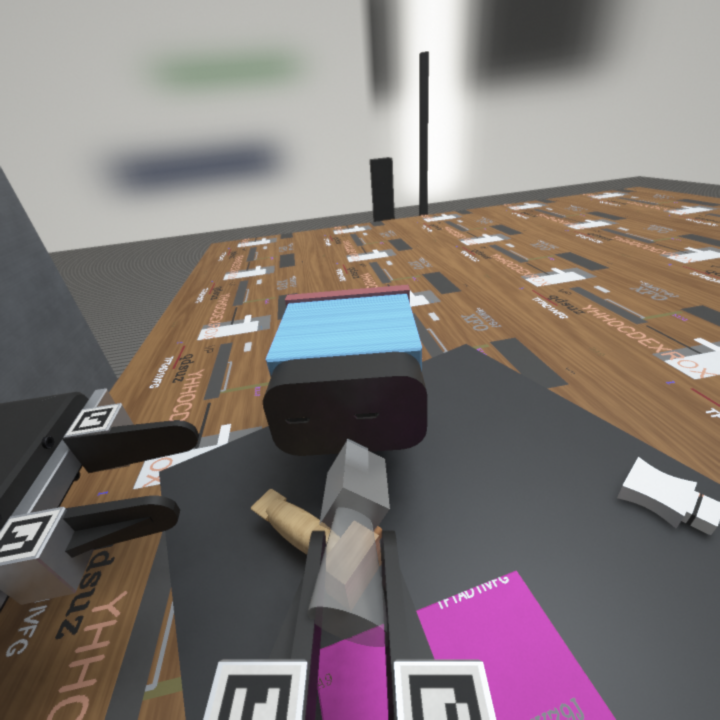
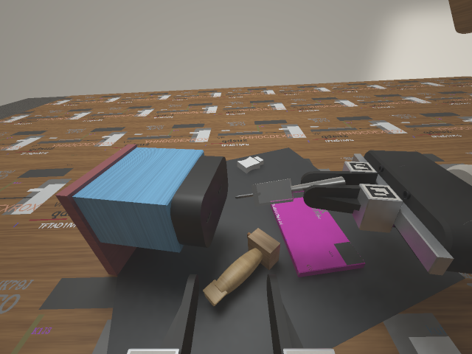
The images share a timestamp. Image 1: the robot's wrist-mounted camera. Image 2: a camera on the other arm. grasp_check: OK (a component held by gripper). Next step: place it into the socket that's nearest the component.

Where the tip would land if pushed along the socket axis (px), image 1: (357, 421)
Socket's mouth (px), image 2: (220, 189)
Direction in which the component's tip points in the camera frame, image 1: [0.01, -0.30, 0.95]
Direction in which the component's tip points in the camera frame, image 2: [-0.94, 0.17, 0.30]
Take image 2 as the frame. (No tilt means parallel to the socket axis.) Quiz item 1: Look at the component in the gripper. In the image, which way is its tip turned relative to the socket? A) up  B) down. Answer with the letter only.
B
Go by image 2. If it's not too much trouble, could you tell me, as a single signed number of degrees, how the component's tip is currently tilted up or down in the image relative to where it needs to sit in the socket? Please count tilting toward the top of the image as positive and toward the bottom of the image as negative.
-12°
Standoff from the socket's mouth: 14.4 mm
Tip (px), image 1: (356, 445)
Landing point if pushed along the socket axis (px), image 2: (219, 195)
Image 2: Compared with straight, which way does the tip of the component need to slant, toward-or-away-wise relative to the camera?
Toward the camera
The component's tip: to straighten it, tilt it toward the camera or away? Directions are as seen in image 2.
Toward, by 9°.
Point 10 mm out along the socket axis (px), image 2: (232, 190)
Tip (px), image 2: (237, 197)
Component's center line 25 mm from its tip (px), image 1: (355, 482)
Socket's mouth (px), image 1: (366, 416)
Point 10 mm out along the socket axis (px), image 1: (366, 432)
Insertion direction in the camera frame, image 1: [0.00, -0.54, 0.84]
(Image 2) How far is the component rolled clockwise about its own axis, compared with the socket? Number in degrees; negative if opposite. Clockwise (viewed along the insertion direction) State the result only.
+33
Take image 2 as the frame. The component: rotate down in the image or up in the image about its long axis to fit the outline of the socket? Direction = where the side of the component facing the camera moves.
Down
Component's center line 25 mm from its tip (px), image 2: (268, 192)
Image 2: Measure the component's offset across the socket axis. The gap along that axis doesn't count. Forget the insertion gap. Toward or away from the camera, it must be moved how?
Away from the camera
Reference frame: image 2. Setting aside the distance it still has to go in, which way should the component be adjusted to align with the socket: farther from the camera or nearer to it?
Farther
